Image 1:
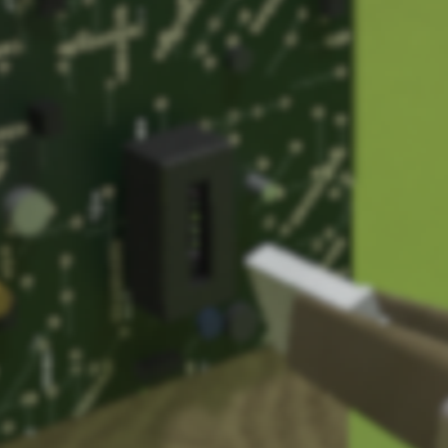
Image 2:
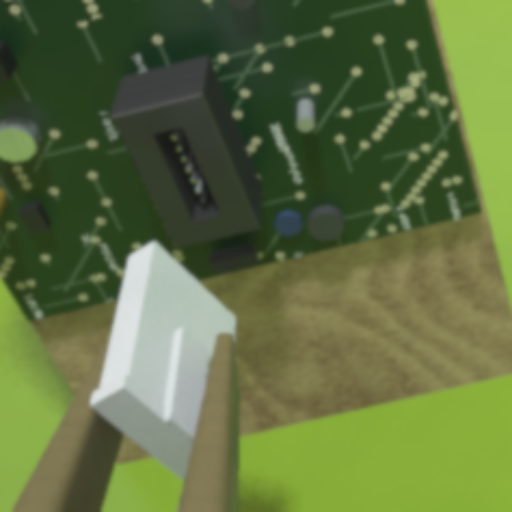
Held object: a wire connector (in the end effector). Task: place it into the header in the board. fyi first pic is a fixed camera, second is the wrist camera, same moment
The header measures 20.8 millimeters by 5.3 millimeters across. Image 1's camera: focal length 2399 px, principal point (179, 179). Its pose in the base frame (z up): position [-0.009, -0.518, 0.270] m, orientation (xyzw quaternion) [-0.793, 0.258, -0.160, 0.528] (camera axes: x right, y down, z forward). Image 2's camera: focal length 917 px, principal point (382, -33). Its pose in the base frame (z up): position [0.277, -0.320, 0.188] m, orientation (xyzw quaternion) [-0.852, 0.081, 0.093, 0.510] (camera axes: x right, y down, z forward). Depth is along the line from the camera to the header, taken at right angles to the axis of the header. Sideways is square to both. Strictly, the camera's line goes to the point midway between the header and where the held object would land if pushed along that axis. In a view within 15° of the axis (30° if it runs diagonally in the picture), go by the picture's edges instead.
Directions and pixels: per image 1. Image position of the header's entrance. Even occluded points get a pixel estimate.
(200, 233)

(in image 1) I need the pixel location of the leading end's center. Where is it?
(270, 297)

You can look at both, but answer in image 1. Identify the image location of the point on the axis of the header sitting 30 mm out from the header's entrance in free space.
(305, 288)

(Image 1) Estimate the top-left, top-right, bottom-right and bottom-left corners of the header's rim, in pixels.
(187, 184), (211, 177), (212, 280), (189, 288)

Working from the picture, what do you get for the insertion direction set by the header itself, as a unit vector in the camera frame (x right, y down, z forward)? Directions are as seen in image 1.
[-0.60, -0.30, 0.74]

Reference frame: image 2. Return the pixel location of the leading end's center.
(183, 286)

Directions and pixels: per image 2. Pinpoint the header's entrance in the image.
(188, 175)

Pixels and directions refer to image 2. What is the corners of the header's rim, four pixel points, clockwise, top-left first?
(152, 134), (182, 126), (221, 215), (193, 222)

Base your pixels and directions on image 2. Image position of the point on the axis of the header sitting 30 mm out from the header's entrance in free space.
(164, 310)

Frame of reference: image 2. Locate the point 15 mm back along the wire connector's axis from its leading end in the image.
(172, 363)

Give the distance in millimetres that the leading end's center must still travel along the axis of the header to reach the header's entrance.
20.5 mm

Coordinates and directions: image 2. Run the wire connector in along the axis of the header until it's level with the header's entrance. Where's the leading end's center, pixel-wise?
(197, 198)

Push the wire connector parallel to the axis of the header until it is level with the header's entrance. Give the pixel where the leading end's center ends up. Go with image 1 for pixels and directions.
(200, 260)

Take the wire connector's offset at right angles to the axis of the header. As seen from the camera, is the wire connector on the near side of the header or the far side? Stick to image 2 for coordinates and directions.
far

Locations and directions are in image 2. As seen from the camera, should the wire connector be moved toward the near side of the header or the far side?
near

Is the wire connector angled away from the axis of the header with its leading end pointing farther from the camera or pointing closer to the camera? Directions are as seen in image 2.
Farther

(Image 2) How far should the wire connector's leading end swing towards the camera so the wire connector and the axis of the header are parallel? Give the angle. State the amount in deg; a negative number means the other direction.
2

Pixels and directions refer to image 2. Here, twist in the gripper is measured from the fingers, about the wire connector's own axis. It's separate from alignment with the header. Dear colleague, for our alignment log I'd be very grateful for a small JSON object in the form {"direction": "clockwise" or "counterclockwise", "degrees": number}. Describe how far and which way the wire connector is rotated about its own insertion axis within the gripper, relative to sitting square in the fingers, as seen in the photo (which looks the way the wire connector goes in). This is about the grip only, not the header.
{"direction": "counterclockwise", "degrees": 32}

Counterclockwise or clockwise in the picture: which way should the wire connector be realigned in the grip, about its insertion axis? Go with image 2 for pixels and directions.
clockwise

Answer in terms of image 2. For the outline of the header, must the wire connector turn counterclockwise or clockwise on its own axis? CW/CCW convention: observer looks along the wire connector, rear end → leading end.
Clockwise

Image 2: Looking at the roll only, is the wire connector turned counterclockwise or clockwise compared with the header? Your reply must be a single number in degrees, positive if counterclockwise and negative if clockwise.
19

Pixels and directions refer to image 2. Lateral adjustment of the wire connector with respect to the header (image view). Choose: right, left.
Left

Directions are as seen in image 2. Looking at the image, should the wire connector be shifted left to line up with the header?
Yes

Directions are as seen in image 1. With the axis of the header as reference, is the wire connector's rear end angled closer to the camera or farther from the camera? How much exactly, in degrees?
0°
